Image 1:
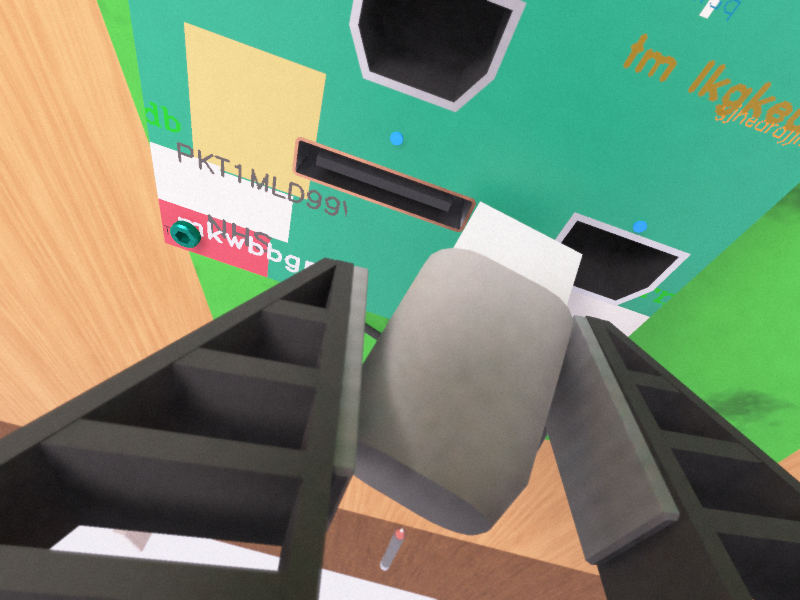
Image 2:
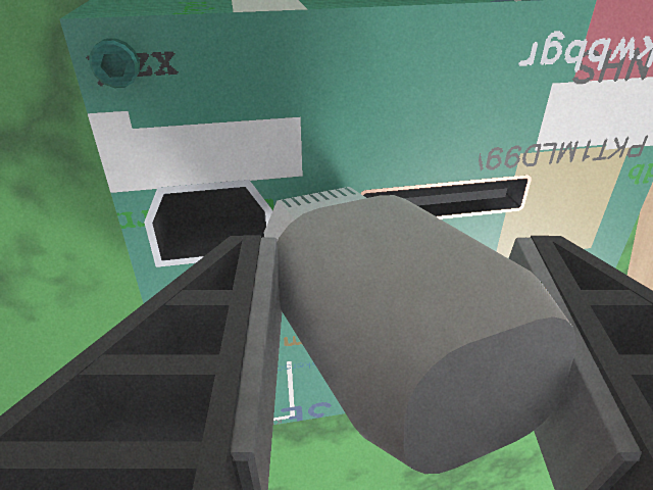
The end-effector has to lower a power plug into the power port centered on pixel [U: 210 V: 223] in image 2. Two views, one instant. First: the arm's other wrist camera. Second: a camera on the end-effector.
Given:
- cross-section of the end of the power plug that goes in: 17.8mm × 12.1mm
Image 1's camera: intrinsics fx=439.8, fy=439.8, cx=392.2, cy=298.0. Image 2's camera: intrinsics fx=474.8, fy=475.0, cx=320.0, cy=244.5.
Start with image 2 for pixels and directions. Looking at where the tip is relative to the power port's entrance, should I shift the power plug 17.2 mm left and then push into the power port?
Not yet. Swing the power plug's tail end 13° left and 8° away from the camera, pivoting on its tip. Then make that move, and guide it straight in.

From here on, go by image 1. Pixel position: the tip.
(514, 250)

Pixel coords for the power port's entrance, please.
(605, 265)

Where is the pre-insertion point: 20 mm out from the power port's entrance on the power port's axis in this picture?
(623, 353)

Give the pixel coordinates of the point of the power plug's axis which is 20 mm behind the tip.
(474, 339)

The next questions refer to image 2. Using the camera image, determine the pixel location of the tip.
(315, 227)

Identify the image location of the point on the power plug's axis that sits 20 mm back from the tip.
(373, 282)

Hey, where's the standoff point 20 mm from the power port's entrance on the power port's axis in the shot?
(208, 301)

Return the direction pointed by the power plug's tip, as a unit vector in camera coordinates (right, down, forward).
[-0.38, -0.39, 0.84]

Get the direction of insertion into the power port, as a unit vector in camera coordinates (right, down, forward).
[-0.17, -0.56, 0.81]

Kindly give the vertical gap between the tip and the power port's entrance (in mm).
4.7 mm

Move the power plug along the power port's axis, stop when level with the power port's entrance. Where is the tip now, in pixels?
(311, 213)

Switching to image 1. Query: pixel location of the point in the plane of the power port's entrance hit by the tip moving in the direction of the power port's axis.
(514, 234)

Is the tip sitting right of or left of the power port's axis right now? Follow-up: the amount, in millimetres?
Left, 14.3 mm
